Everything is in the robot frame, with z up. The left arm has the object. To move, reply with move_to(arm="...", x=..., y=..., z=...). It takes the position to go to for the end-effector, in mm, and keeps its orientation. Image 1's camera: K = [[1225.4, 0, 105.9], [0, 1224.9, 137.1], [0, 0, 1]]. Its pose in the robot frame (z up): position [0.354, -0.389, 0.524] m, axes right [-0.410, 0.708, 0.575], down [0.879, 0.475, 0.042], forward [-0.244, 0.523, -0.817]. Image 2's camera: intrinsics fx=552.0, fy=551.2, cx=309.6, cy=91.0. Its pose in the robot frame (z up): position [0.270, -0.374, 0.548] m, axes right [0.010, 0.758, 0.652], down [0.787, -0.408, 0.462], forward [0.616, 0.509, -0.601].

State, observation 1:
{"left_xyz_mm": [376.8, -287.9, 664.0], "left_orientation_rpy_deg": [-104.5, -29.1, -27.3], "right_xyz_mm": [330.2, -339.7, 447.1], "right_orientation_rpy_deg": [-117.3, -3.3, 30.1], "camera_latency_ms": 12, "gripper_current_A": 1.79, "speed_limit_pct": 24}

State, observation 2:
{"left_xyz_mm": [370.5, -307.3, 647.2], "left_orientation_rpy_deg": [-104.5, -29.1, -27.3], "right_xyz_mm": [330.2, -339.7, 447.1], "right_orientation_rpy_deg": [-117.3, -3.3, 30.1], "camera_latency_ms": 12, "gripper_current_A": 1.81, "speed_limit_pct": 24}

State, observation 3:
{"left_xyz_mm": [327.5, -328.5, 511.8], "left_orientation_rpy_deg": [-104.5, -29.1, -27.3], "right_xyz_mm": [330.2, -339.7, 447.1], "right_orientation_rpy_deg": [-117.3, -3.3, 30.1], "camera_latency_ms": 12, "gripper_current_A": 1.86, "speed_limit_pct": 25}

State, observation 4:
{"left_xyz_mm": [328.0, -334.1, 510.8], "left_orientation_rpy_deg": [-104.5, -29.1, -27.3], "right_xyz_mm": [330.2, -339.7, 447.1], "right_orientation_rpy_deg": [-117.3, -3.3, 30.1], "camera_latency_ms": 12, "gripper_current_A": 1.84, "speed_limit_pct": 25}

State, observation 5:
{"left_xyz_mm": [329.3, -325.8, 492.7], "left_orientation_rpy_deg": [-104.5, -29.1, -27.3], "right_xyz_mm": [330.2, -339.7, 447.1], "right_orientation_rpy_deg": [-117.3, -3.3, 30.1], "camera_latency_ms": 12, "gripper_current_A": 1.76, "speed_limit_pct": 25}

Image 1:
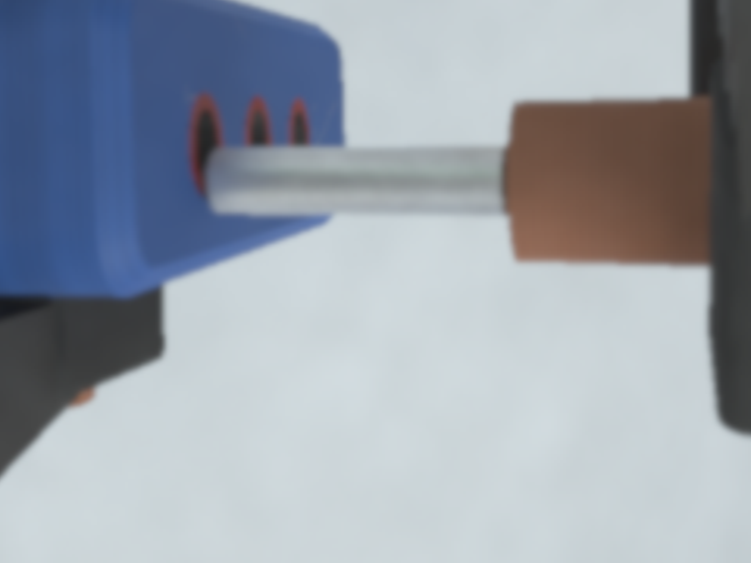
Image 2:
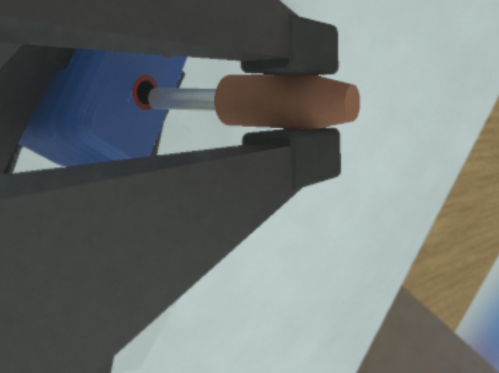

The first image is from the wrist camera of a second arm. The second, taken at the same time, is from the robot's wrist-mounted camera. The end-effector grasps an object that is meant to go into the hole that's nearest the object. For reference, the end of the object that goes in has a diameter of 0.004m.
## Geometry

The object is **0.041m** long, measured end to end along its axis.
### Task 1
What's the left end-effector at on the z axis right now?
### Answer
492.7
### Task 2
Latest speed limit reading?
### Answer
25%
